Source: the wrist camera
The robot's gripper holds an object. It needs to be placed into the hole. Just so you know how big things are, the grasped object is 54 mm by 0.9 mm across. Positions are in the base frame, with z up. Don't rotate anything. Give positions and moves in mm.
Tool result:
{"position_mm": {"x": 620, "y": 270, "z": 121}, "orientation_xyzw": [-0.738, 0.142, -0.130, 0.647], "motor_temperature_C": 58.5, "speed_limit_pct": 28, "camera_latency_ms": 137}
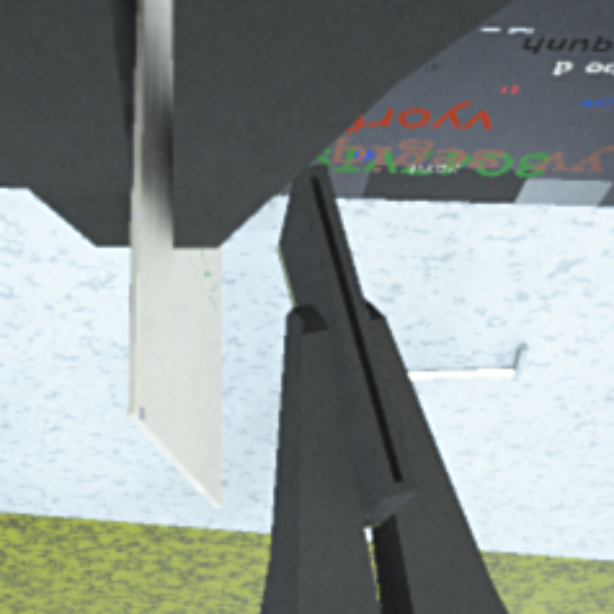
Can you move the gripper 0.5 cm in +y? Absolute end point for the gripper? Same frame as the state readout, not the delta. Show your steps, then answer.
Now at {"x": 620, "y": 270, "z": 121}
Move by {"x": 0, "y": 5, "z": 0}
x: 620 + 0 = 620
y: 270 + 5 = 275
z: 121 + 0 = 121
So: {"x": 620, "y": 275, "z": 121}
